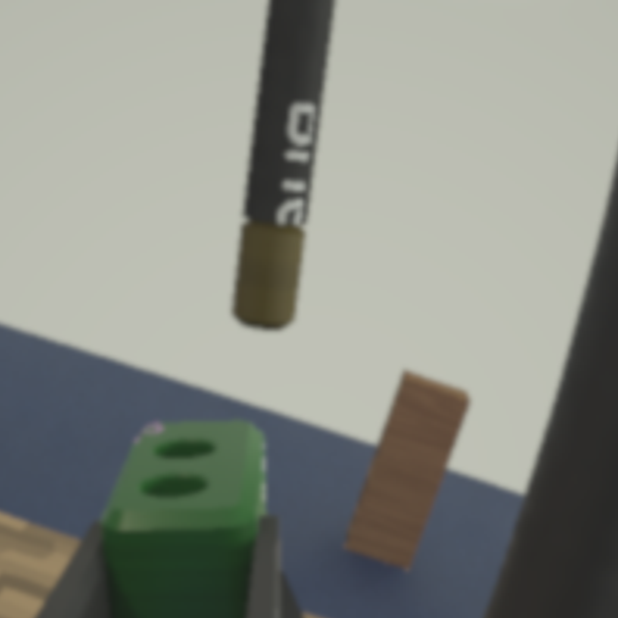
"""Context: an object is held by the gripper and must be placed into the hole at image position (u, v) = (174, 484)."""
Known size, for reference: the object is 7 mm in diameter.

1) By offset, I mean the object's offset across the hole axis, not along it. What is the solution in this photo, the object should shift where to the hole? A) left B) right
A

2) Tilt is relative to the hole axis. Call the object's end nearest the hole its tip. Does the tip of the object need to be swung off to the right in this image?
Yes.

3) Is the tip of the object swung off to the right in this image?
No.

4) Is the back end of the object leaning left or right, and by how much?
Right, 9°

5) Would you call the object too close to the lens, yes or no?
Yes

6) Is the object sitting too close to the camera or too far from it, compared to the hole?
Too close
